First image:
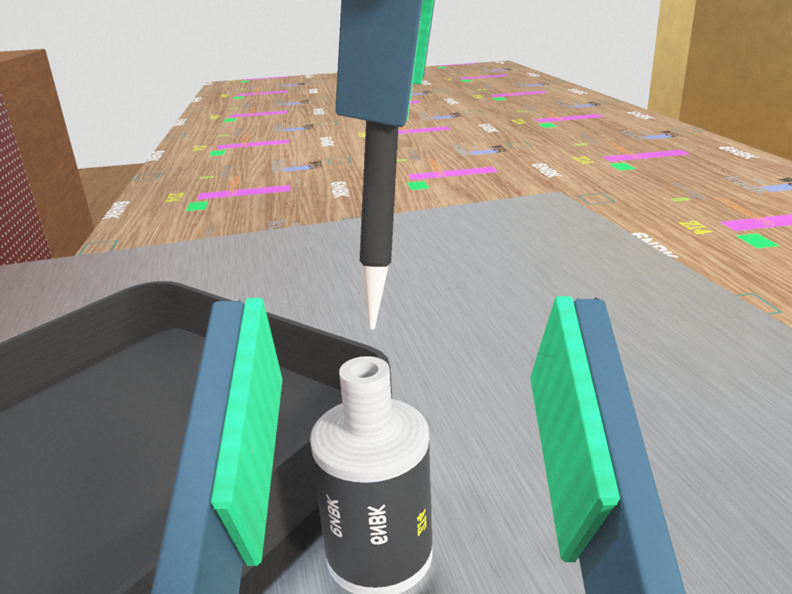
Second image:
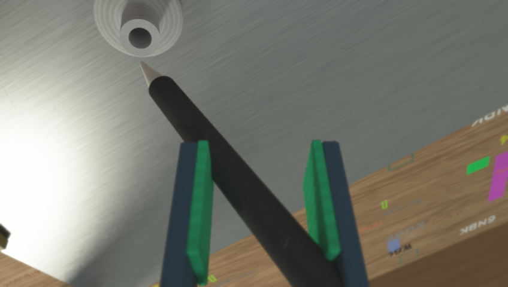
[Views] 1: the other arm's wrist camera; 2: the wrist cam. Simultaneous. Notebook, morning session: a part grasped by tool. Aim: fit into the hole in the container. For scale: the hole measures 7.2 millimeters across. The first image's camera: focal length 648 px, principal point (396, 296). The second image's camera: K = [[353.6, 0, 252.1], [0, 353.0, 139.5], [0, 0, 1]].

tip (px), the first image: (371, 328)
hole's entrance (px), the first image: (364, 369)
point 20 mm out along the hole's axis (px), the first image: (358, 298)
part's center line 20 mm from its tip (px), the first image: (376, 246)
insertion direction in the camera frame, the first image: [0.05, 0.89, 0.45]
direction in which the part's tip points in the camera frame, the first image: [-0.06, 0.99, 0.15]
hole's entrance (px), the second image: (140, 38)
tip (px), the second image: (141, 63)
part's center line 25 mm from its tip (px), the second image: (174, 104)
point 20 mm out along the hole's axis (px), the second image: (140, 66)
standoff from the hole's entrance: 12.1 mm
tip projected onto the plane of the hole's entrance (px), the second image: (141, 46)
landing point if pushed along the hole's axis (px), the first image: (375, 370)
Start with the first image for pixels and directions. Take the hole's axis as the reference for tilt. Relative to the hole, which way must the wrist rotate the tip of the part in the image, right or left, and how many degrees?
Right, 7 degrees
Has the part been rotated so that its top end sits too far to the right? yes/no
yes
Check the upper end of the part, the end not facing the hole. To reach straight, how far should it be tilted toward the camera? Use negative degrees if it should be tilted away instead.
18°
